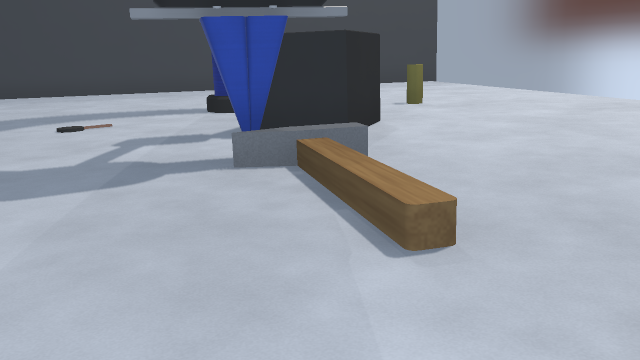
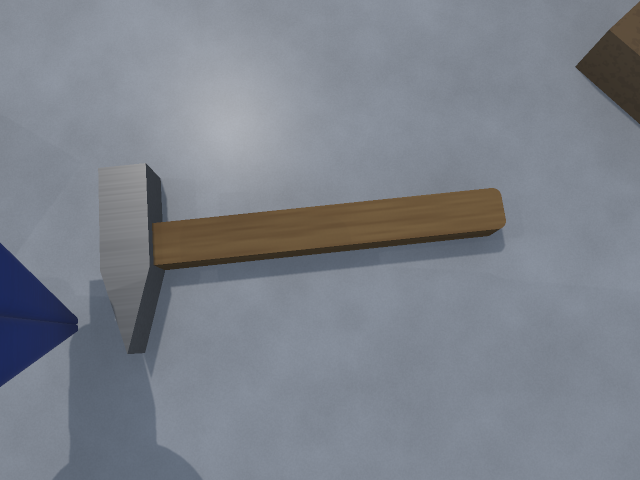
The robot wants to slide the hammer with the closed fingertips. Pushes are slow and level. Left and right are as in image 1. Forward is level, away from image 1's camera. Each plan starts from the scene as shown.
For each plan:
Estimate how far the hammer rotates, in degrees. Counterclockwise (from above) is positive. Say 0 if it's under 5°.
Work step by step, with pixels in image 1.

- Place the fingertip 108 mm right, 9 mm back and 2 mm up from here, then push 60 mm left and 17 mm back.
Center of mass: (315, 147)
Path: (417, 139) to (324, 146)
The line of the push goes through the center of mass.
That leaves almost no lever to turn it.
Answer: 0

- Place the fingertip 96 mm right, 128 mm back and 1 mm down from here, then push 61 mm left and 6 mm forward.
Center of mass: (315, 147)
Path: (438, 187) to (295, 188)
Looking along the push, its line passes 95 mm left of the center of mass.
Pushing on the left turns it clockwise.
Answer: -25
